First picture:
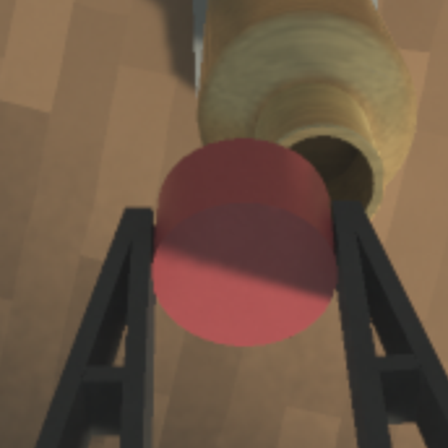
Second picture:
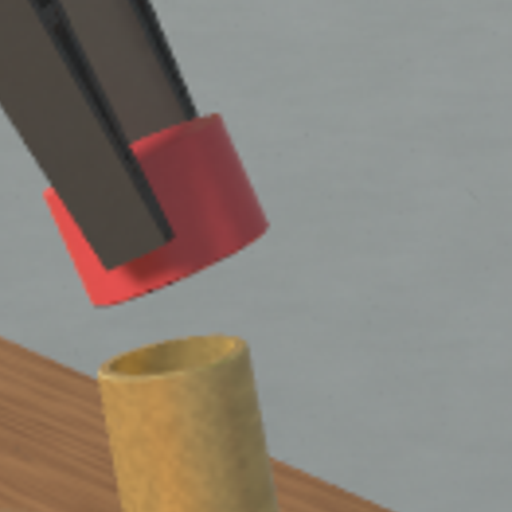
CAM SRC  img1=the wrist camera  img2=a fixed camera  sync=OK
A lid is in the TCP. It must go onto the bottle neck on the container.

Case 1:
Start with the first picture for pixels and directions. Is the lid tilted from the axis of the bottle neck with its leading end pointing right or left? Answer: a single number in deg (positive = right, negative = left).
1.9
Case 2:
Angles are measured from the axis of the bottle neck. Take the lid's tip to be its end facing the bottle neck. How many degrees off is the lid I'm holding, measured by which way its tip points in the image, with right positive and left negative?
1.9°
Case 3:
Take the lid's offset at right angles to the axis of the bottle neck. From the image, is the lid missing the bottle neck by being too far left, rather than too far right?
Yes
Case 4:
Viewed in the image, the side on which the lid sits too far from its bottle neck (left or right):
Left
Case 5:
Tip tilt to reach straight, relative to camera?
14.3° away from the camera.
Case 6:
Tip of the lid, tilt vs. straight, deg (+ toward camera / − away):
14.3°
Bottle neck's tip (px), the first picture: (322, 185)
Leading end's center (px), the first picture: (243, 208)
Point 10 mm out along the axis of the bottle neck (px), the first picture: (329, 220)
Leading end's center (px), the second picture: (182, 267)
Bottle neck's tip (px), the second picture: (172, 356)
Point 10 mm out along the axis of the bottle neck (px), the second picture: (151, 246)
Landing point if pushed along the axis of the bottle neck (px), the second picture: (194, 331)
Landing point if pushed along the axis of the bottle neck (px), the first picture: (242, 188)
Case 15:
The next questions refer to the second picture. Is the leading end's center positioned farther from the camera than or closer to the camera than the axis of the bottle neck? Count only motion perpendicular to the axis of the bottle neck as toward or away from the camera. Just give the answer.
Farther
